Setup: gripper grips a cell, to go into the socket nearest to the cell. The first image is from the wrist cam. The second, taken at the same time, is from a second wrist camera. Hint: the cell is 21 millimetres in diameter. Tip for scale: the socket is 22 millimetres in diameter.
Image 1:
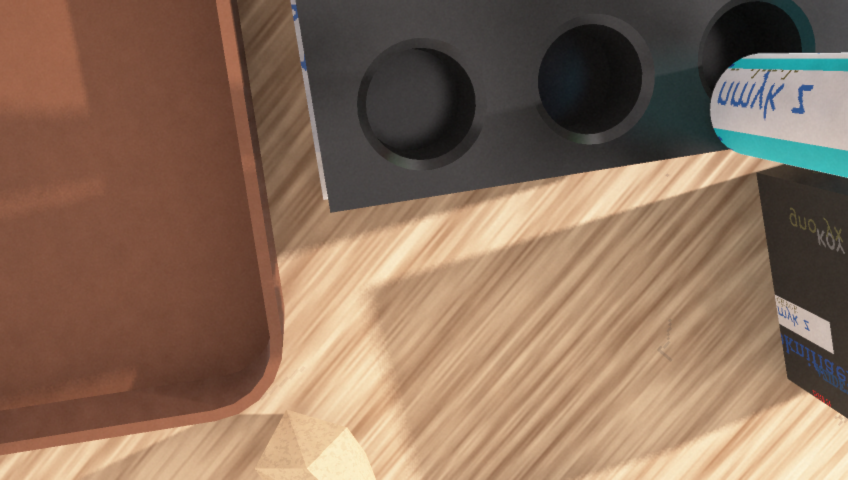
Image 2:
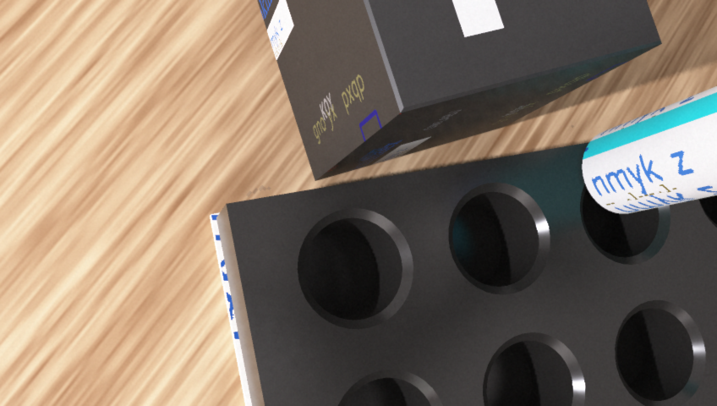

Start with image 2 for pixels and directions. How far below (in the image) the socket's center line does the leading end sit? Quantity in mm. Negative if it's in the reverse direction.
-9.9
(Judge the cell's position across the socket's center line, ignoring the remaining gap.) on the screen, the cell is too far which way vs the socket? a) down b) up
b
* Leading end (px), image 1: (757, 105)
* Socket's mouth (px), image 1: (757, 56)
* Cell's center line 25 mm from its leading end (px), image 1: (830, 112)
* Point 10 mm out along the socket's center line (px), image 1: (784, 56)
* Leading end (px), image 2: (618, 171)
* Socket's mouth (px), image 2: (626, 211)
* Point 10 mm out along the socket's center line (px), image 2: (654, 205)
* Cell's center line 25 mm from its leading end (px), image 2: (693, 148)
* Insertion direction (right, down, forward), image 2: [-0.28, 0.15, 0.95]
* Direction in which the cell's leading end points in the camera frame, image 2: [-0.28, 0.15, 0.95]
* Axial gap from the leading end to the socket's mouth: 0.1 mm
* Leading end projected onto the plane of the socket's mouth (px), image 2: (618, 171)
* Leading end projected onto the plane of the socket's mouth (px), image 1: (756, 105)
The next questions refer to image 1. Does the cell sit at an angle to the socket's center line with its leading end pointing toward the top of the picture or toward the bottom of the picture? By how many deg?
0 degrees
